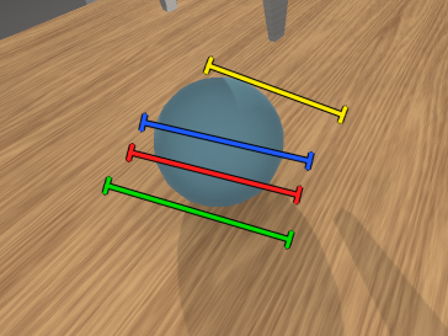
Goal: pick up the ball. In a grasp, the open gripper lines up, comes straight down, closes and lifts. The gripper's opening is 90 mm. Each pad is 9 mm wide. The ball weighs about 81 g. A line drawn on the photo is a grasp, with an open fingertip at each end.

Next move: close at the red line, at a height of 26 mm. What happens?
It's held firmly, and lifts cleanly.
